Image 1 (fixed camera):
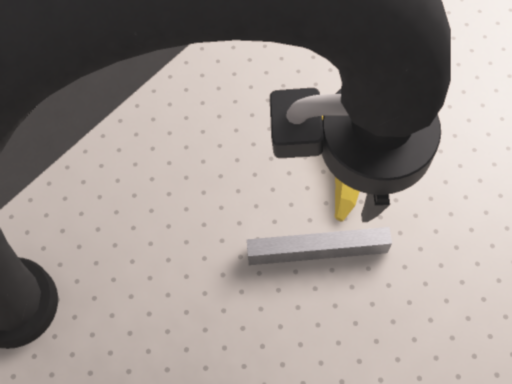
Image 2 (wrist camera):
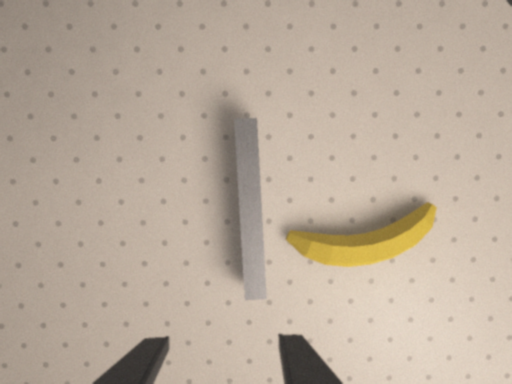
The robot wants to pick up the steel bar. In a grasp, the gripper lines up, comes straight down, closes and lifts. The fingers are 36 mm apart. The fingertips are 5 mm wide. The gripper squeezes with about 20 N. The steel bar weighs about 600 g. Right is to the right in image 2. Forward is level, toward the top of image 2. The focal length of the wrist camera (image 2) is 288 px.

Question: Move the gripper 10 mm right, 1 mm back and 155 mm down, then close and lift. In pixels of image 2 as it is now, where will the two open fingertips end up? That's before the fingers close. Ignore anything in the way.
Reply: (232, 237) and (273, 236)

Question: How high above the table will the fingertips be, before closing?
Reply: 8 mm

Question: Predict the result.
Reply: It's held firmly, and lifts cleanly.
